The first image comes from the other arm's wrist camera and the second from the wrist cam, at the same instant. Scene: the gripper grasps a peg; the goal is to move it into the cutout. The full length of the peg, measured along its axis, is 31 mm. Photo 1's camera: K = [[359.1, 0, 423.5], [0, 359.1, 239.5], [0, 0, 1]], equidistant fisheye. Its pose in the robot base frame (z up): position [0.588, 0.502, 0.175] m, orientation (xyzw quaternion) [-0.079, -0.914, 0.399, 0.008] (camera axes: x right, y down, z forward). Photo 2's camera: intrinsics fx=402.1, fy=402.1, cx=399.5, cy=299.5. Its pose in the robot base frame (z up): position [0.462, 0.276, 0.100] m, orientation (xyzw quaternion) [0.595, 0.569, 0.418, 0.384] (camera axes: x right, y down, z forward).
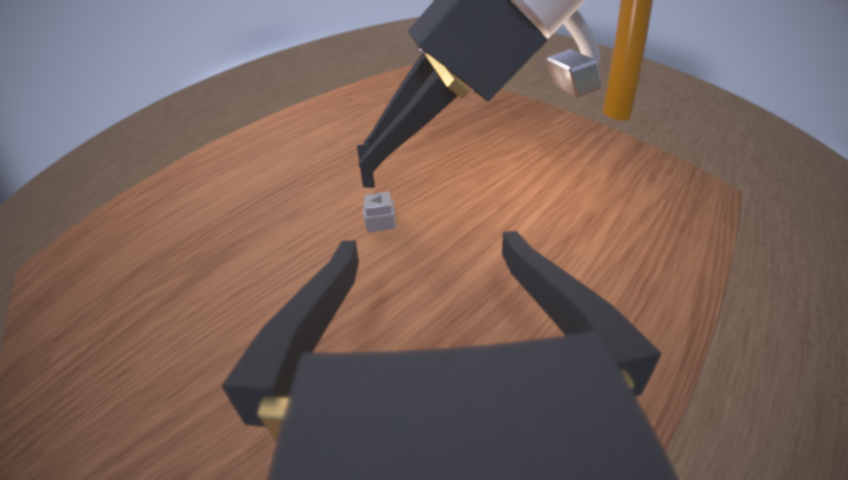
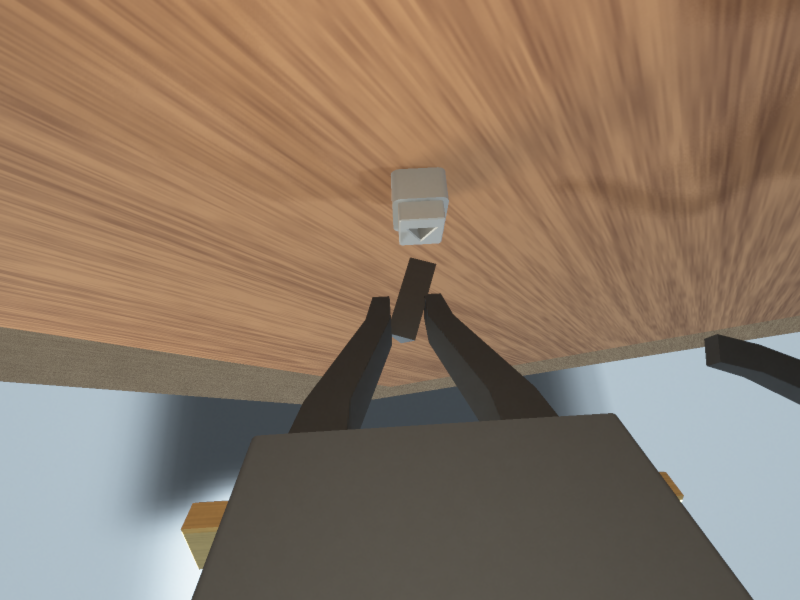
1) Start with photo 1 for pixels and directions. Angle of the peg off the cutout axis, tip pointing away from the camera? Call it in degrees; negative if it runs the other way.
-19
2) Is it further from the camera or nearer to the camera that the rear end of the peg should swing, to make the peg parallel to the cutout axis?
nearer
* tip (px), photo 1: [370, 186]
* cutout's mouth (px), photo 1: [377, 199]
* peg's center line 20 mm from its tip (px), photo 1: [367, 159]
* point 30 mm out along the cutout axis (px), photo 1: [371, 164]
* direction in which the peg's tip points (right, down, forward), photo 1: [0.09, 0.91, 0.40]
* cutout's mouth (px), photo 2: [421, 232]
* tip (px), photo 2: [422, 264]
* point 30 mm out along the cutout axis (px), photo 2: [428, 305]
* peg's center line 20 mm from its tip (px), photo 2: [408, 311]
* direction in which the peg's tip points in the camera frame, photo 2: [0.27, -0.90, 0.34]
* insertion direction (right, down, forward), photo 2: [-0.06, -0.93, 0.36]
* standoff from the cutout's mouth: 11.9 mm
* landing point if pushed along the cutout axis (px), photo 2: [420, 236]
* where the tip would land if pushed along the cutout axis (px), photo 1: [373, 199]
